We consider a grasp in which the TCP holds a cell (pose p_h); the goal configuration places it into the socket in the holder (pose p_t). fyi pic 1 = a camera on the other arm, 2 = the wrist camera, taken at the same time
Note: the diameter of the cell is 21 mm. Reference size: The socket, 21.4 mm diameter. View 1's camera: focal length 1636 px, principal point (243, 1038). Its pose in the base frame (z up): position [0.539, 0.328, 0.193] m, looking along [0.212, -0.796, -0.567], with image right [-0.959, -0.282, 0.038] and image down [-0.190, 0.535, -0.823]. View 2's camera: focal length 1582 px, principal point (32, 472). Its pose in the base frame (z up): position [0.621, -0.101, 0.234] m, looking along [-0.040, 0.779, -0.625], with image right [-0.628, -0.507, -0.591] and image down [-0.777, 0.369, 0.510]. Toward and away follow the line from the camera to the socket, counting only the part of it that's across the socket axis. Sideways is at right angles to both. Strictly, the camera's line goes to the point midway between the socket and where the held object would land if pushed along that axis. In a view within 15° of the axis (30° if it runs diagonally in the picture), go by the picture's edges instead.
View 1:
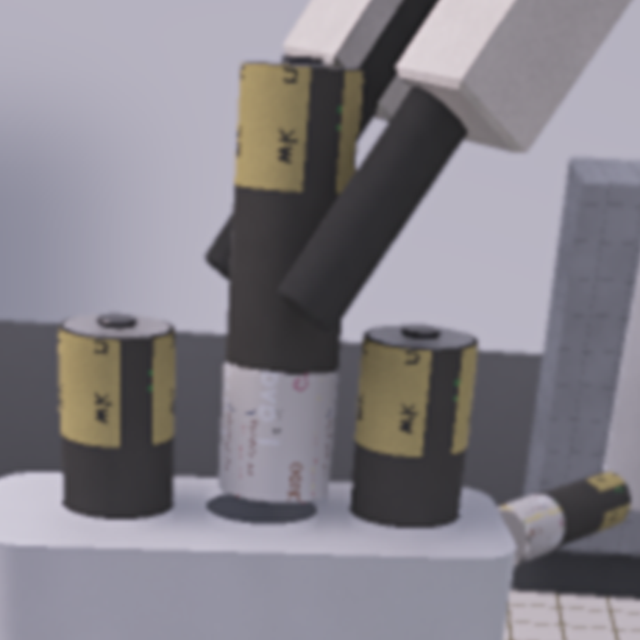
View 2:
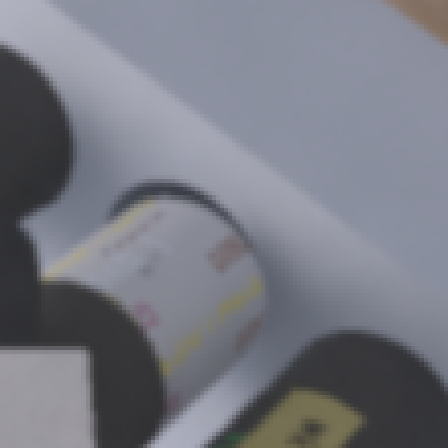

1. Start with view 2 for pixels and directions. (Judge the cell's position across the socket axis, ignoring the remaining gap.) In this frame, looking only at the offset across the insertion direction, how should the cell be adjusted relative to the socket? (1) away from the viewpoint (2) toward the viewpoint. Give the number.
1

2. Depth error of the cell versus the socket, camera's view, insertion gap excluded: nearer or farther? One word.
nearer

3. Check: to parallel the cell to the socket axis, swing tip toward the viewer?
yes

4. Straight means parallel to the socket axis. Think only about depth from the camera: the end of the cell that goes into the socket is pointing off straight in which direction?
Away from the camera
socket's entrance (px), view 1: (261, 507)
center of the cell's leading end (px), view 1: (273, 491)
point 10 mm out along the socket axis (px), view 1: (264, 453)
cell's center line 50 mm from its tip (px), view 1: (293, 197)
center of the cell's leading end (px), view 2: (183, 285)
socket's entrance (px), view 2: (180, 267)
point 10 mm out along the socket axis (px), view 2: (132, 306)
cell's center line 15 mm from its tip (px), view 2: (115, 341)
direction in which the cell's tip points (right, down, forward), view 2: [0.55, -0.48, 0.69]
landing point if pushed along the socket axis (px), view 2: (197, 274)
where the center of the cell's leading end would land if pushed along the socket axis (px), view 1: (272, 506)

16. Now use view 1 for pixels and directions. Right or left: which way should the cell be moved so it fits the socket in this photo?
left

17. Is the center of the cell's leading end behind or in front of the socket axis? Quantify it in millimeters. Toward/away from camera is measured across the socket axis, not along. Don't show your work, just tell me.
behind, 0.9 mm

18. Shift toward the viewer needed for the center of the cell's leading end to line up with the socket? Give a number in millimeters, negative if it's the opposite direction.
+0.9
